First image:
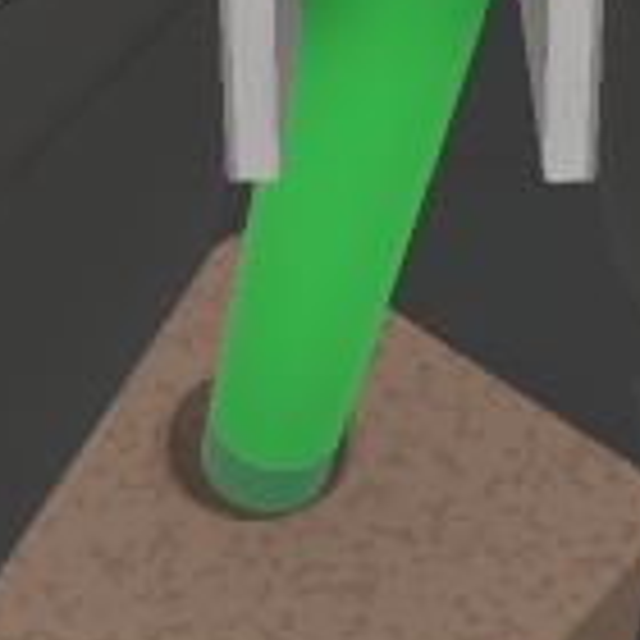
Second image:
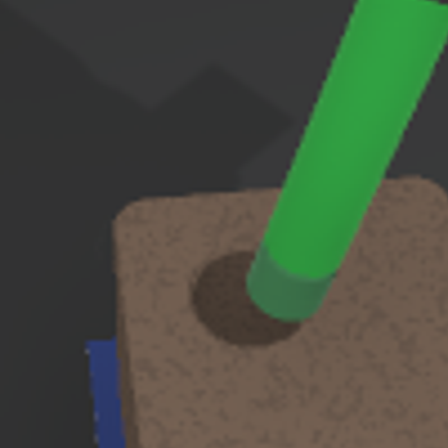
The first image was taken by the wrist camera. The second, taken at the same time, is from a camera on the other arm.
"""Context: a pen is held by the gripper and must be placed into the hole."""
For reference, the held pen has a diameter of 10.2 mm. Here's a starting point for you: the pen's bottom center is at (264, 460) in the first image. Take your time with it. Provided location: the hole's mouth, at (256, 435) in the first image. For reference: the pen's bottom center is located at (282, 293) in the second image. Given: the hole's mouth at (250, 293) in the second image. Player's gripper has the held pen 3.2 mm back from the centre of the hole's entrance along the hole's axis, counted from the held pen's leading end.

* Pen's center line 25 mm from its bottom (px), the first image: (305, 310)
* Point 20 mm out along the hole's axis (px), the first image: (236, 297)
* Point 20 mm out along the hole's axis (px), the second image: (261, 200)
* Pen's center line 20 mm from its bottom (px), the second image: (328, 190)
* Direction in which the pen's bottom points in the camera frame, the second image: [-0.22, 0.69, 0.69]
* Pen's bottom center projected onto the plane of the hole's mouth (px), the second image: (280, 307)
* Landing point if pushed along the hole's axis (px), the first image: (267, 479)

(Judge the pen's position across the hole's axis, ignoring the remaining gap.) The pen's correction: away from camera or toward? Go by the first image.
Away from the camera.

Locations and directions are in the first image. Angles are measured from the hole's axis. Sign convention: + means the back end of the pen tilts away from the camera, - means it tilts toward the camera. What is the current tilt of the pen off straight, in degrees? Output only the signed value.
-6.9

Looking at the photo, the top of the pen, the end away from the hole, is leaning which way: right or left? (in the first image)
right

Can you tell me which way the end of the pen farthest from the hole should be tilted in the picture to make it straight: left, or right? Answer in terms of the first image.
Left

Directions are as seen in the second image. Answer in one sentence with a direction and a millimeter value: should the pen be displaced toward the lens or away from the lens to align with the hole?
It should be displaced 1.5 mm away from the lens.
